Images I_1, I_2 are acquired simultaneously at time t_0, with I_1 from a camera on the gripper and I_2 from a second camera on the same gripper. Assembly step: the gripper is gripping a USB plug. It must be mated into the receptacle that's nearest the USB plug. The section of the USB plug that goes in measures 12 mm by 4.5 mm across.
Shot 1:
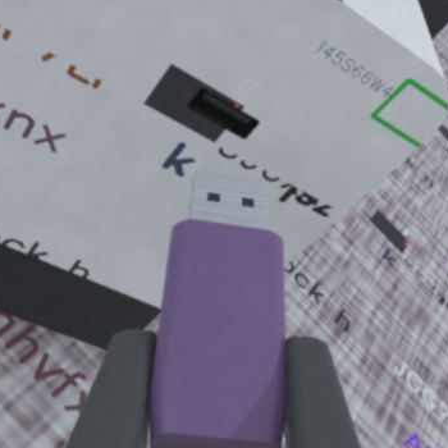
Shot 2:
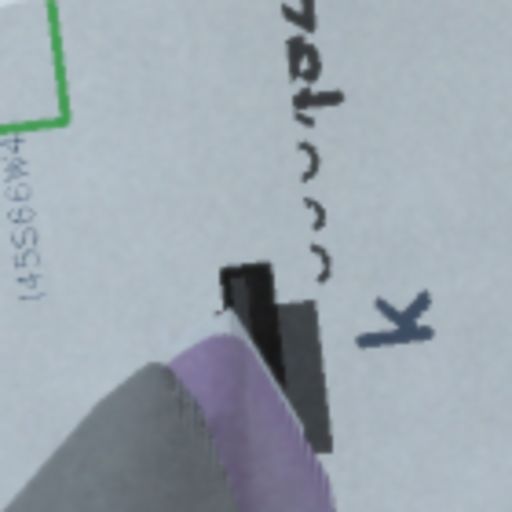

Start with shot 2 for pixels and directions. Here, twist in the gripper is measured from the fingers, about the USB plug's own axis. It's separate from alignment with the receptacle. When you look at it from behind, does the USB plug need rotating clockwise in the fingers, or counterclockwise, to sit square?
counterclockwise
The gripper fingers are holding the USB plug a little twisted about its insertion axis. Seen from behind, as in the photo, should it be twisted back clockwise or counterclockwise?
Counterclockwise
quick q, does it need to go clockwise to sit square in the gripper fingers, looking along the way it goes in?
no
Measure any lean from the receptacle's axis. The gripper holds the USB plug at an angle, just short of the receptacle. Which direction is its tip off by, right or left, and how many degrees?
Left, 2 degrees
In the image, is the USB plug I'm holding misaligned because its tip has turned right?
No
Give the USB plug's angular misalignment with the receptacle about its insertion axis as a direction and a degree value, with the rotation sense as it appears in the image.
anticlockwise 24 deg
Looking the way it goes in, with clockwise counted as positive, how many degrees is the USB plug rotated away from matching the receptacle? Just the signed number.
-24
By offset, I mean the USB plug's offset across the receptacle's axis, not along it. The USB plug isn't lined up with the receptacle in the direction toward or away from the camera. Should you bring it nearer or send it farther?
Farther
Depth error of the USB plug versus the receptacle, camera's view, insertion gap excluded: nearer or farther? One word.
nearer
